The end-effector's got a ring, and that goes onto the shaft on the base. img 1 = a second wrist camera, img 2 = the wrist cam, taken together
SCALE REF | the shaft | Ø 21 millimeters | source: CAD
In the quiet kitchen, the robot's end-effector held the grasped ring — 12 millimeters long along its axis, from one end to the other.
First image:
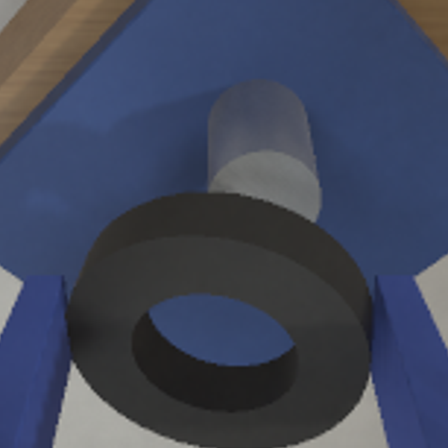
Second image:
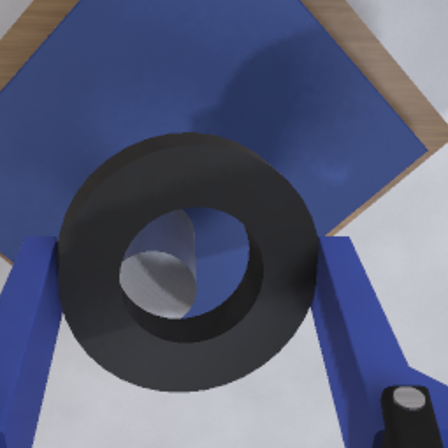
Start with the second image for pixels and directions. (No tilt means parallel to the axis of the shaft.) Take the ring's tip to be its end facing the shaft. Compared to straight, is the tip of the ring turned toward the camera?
No
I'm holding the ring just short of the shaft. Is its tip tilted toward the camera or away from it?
Away from the camera.
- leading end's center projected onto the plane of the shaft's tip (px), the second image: x=182, y=232
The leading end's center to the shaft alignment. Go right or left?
left
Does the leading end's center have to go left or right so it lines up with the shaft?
left
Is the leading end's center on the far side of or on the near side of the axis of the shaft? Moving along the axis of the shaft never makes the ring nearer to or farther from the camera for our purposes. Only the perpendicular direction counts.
near side
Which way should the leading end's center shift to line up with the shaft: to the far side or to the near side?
far side
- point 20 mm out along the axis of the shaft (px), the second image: x=150, y=335
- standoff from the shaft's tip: 12.4 mm
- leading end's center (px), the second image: x=182, y=256
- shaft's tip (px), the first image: x=263, y=202
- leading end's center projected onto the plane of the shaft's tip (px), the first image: x=224, y=271
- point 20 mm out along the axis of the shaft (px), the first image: x=269, y=266
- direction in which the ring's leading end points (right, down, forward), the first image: [0.17, -0.71, 0.68]
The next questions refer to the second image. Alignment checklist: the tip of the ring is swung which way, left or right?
left
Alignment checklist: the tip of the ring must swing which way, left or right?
right
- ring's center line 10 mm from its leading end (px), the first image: x=215, y=349
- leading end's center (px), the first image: x=225, y=310
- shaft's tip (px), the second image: x=153, y=289
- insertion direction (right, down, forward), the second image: [0.00, -0.50, 0.87]
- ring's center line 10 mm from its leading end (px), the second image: x=191, y=274
